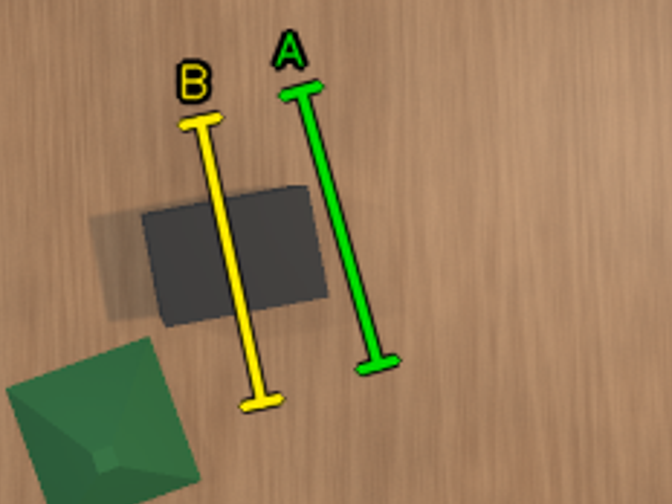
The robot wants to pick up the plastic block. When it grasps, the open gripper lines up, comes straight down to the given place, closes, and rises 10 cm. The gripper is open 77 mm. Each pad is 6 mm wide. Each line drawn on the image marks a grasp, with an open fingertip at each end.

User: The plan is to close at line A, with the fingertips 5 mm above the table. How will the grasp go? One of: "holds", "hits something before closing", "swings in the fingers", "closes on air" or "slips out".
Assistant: closes on air
